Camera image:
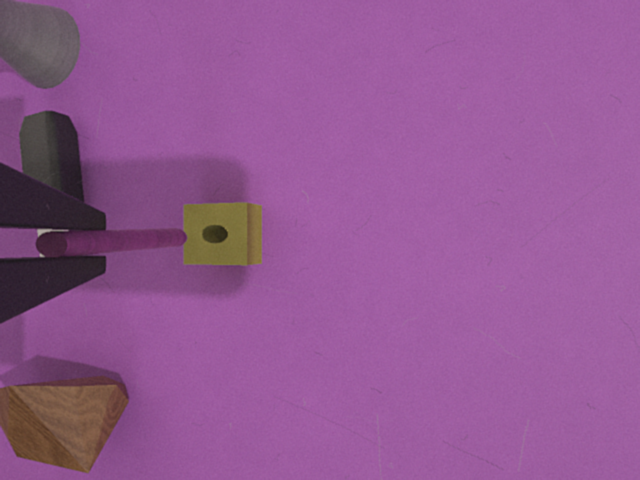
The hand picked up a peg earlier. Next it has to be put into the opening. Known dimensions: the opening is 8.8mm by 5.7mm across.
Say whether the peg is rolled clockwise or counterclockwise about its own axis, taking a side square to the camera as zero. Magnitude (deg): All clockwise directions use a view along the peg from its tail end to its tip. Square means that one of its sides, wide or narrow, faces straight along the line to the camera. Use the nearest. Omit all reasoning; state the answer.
clockwise, 3°

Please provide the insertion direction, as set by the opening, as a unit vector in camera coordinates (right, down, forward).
[0.31, 0.00, 0.95]

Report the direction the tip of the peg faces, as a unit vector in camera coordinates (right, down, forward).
[0.33, -0.05, 0.94]

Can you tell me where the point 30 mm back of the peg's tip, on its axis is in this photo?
(90, 242)

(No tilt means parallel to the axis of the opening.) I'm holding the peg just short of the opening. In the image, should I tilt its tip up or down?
Down

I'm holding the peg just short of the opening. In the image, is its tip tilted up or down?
Up

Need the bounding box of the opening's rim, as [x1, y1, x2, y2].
[202, 224, 227, 243]

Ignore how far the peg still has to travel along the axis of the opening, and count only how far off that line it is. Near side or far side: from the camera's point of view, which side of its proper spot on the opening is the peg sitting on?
Far side

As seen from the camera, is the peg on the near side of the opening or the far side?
far

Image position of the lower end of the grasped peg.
(174, 237)

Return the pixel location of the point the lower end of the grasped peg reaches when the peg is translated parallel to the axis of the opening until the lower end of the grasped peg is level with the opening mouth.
(193, 237)

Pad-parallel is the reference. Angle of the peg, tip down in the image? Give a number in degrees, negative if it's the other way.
-3

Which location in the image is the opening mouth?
(214, 234)

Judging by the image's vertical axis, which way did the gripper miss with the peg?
Down

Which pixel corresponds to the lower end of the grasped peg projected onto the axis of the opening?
(196, 233)

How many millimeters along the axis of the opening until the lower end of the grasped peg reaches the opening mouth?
9.7 mm

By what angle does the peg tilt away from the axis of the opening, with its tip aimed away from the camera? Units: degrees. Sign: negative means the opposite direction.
-1

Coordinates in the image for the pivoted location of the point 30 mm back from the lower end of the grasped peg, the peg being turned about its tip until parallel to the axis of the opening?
(92, 235)
